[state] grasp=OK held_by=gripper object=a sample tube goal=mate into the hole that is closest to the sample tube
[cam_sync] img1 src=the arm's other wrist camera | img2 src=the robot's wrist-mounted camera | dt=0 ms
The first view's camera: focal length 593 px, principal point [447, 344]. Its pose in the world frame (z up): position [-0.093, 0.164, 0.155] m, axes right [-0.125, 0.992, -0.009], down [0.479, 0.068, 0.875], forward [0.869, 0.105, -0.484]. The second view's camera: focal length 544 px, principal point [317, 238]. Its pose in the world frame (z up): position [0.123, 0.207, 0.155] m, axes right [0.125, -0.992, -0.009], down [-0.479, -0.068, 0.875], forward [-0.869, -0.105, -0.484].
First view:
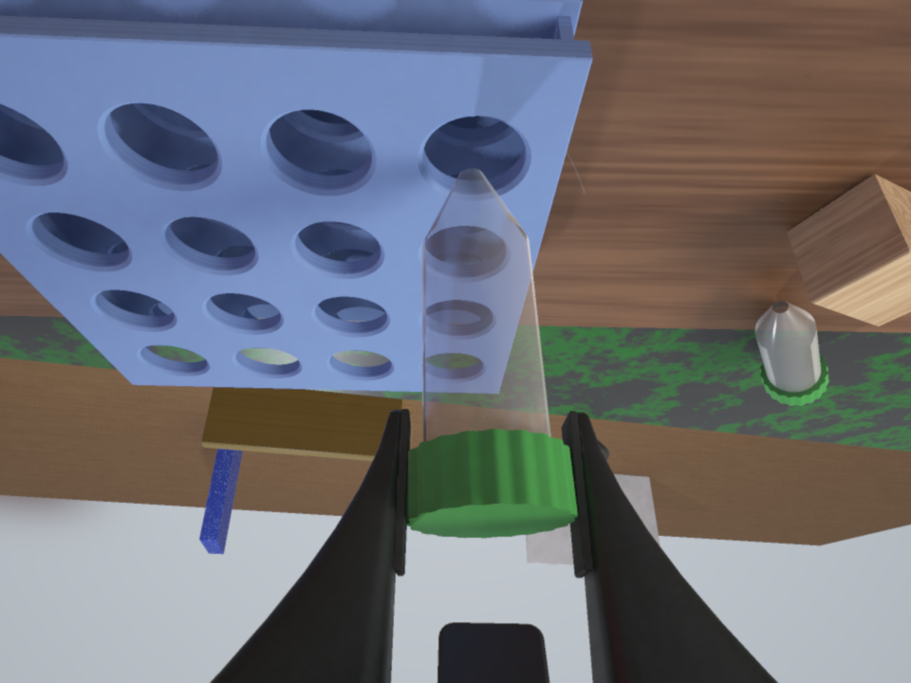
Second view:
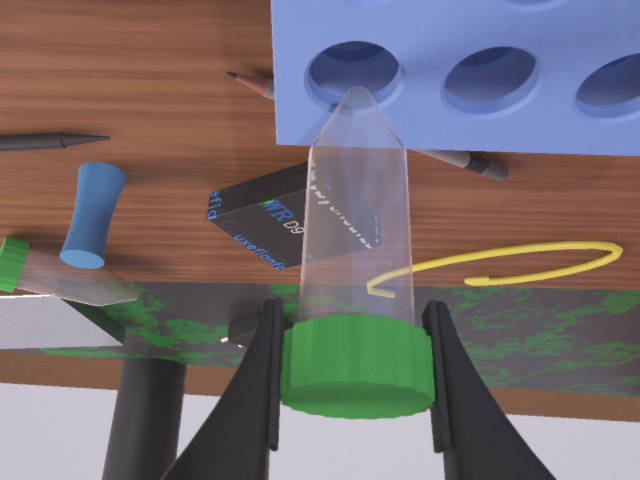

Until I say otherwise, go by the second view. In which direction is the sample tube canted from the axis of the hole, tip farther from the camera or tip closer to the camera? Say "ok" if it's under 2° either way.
ok

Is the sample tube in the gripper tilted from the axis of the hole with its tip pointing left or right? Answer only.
right

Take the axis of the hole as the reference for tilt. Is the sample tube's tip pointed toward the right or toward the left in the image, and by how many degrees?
Toward the right, 1.9°
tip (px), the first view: [471, 177]
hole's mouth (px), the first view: [474, 161]
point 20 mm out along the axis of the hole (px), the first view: [475, 223]
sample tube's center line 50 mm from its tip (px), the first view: [481, 359]
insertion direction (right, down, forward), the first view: [0.01, -0.87, 0.48]
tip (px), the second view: [357, 94]
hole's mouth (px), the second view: [354, 81]
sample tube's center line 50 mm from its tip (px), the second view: [356, 255]
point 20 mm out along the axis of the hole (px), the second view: [356, 137]
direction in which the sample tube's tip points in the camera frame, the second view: [0.04, -0.86, 0.50]
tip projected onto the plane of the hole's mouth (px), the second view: [357, 80]
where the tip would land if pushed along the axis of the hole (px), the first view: [470, 162]
